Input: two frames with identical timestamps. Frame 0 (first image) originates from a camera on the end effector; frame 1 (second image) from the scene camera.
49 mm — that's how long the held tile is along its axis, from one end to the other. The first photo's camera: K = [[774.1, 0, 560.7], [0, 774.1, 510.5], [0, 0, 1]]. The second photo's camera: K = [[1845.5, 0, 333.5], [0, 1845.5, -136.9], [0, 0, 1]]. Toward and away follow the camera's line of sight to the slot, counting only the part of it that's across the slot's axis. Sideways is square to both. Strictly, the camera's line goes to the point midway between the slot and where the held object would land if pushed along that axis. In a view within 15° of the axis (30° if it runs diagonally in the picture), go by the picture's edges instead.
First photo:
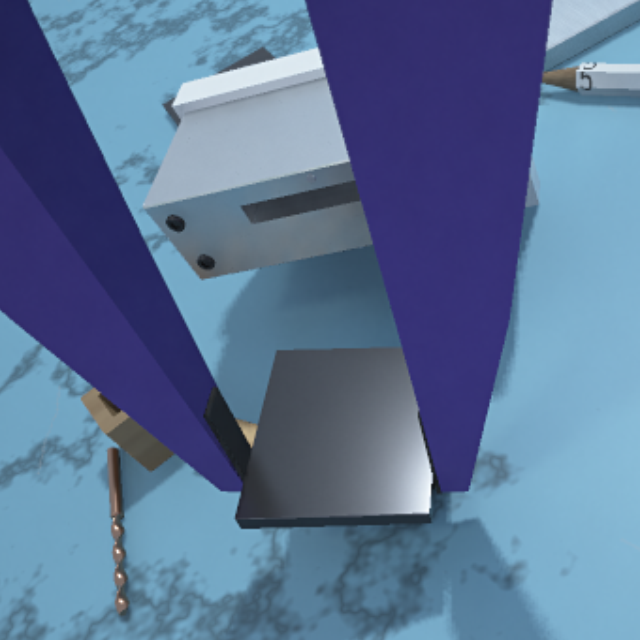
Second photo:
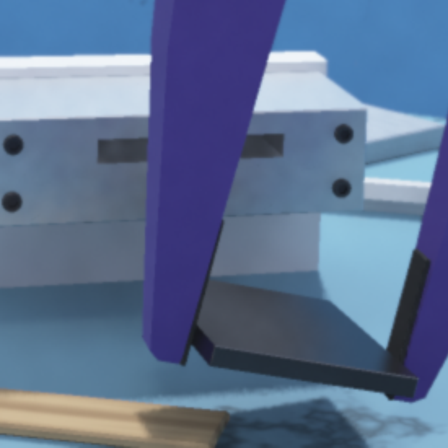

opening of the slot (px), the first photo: [322, 198]
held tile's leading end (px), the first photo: [361, 353]
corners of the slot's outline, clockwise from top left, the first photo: [239, 206], [398, 170], [407, 190], [252, 224]
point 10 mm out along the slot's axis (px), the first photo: [315, 225]
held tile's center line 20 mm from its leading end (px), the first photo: [351, 415]
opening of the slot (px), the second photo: [191, 148]
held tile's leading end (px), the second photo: [238, 293]
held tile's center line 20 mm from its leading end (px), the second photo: [267, 323]
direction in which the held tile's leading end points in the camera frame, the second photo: [-0.33, -0.06, 0.94]
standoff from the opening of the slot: 29.9 mm
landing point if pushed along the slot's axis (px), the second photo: [205, 249]
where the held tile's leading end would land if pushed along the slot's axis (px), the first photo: [377, 268]

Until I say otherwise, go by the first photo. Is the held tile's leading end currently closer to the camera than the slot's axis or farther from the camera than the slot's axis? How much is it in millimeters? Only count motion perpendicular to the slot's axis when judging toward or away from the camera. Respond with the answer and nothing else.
15.9 mm farther

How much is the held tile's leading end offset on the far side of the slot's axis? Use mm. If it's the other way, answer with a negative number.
+15.9

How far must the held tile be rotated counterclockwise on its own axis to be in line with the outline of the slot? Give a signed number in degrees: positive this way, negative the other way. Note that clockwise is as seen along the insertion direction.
+13

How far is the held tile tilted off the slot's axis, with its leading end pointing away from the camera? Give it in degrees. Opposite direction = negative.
+3

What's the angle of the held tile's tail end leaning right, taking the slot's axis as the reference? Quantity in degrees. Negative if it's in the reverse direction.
+1

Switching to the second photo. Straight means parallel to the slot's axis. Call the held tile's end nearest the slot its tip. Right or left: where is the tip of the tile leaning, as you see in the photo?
left

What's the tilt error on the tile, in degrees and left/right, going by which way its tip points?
3° left
